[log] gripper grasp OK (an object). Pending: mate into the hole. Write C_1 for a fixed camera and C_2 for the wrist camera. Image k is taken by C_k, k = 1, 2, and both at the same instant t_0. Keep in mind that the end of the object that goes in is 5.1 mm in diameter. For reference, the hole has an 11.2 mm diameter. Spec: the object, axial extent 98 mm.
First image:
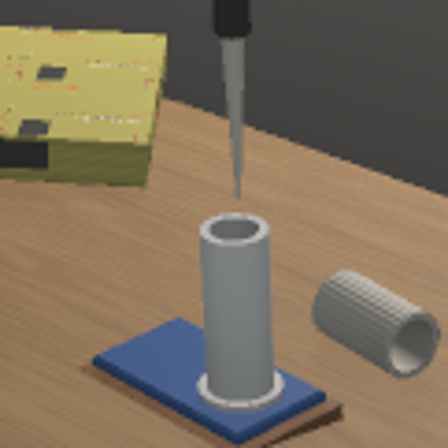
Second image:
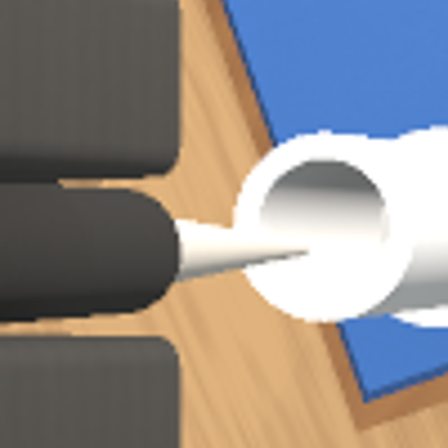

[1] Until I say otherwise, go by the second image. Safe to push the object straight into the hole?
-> Yes. It's lined up and straight, so slide it straight in.
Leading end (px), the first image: (238, 199)
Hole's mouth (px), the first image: (234, 229)
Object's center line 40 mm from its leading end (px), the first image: (232, 26)
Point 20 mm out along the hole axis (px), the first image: (230, 145)
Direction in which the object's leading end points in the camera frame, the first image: [0.07, 0.91, 0.42]
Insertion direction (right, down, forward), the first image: [0.07, 0.90, 0.42]
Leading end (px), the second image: (303, 248)
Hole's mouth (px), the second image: (323, 227)
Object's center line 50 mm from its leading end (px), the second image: (54, 252)
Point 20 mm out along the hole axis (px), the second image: (245, 226)
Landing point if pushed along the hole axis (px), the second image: (331, 248)
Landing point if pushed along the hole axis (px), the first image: (240, 231)
